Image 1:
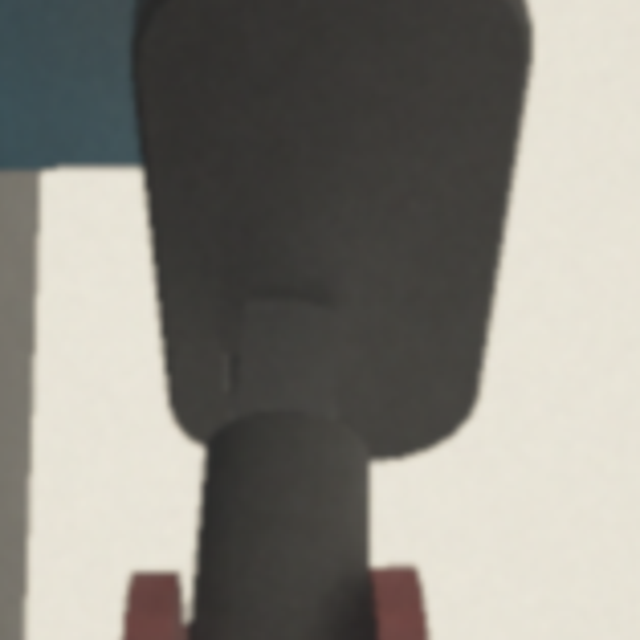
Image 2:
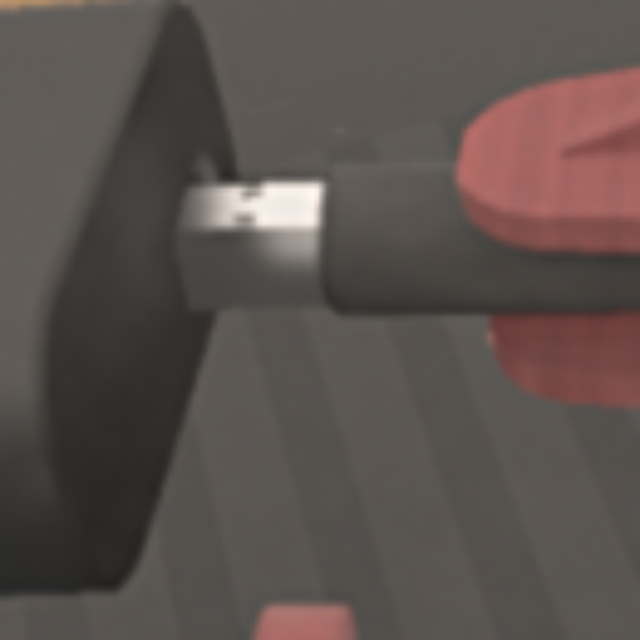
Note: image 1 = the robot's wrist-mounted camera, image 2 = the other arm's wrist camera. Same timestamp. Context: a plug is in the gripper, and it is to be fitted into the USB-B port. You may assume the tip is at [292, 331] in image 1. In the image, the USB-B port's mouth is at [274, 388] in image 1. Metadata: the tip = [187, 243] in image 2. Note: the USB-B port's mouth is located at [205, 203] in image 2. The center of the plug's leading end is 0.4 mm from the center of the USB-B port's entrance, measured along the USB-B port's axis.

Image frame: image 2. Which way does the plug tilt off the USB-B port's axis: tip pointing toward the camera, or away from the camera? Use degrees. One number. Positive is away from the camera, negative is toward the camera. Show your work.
Tip at [187, 243]
20 mm back along its center line: [429, 239]
If it were straight, that would be at [427, 228]
The difference has a component of 2.0 px away from the camera
At about 2.55 px/mm, that's 2.0 / 2.55 = 0.8 mm
Its rear end leans asin(0.8 / 20) = 2° that way, so its tip points toward the camera
Answer: -2
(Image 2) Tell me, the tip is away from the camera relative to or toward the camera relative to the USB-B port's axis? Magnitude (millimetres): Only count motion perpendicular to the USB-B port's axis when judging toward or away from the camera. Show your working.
Image 2: tip at [187, 243], USB-B port at [205, 203]
Image 1: tip at [292, 331], USB-B port at [274, 388]
Let g be the gap along the axis, d the offset away from image 2's camera, and s the offset downward in image 2
s ≈ 3.2 mm
In image 2 it looks -1.7 mm out along the axis: 0.96 g + 0.29 d = -1.7
In image 1 it looks 1.5 mm across the axis (right is positive): -0.59 d - 0.81 s = 1.5
Solving: g = 0.3 mm, d = -6.9 mm
Answer: Toward, 6.9 mm
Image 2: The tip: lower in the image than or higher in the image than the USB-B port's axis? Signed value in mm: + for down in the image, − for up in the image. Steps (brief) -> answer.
Tip at [187, 243], USB-B port at [205, 203]
Gap along the axis ≈ 0.4 mm
Pushed straight in, it lands at [182, 244]
Its miss has a component of 38.6 px down in the image
Scale that way ≈ 12.09 px/mm
Offset = 38.6 / 12.09 = 3.2 mm
Answer: +3.2
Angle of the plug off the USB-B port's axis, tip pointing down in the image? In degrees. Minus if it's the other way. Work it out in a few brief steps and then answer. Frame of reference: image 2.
Tip at [187, 243]
20 mm back along its center line: [429, 239]
If it were straight, that would be at [427, 228]
The difference has a component of 11.3 px down in the image
At about 12.46 px/mm, that's 11.3 / 12.46 = 0.9 mm
Its rear end leans asin(0.9 / 20) = 3° that way, so its tip points up in the image
Answer: -3
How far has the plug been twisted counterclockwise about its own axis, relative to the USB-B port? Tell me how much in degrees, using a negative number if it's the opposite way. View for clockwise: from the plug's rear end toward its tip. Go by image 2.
0
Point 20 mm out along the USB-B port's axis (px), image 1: [280, 597]
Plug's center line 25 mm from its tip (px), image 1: [280, 609]
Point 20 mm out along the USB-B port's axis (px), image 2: [437, 188]
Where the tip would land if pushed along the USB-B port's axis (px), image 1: [291, 328]
